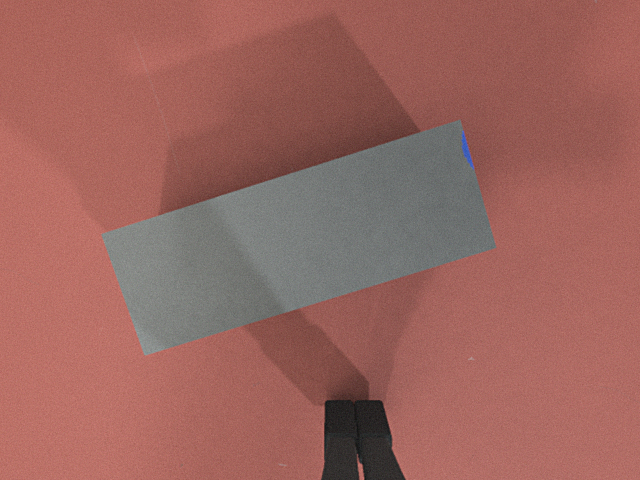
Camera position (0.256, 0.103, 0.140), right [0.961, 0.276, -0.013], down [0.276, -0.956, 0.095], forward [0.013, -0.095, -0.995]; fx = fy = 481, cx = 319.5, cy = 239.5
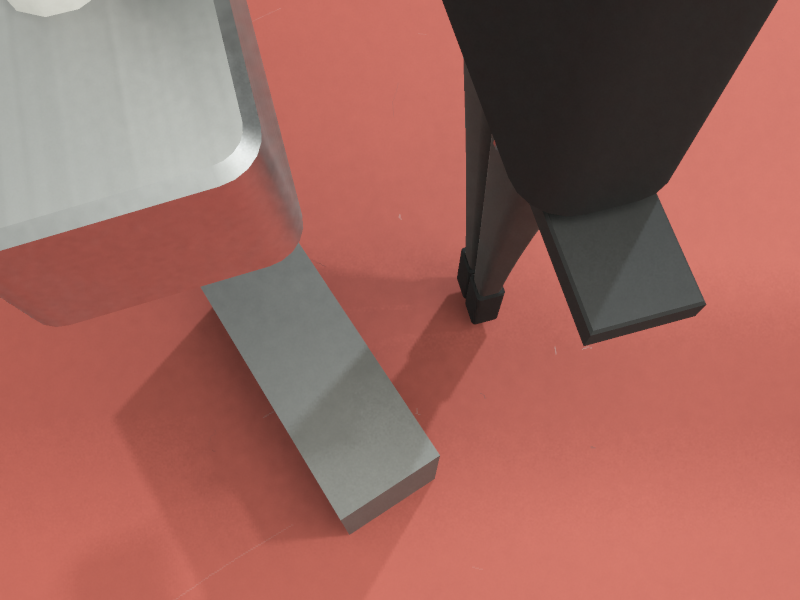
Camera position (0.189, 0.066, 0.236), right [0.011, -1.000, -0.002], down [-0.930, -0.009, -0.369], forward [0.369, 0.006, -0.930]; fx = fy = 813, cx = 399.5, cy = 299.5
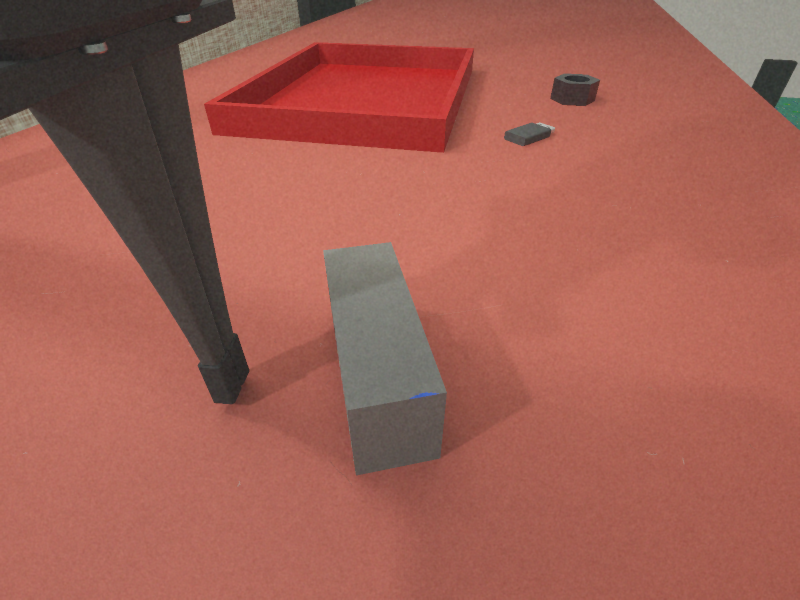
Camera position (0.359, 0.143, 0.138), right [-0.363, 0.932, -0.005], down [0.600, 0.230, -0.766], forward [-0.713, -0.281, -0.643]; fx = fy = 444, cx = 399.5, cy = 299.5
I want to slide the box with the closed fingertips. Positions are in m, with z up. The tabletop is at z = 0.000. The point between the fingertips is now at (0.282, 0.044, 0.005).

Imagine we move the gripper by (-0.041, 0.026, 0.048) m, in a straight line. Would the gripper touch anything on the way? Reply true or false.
false
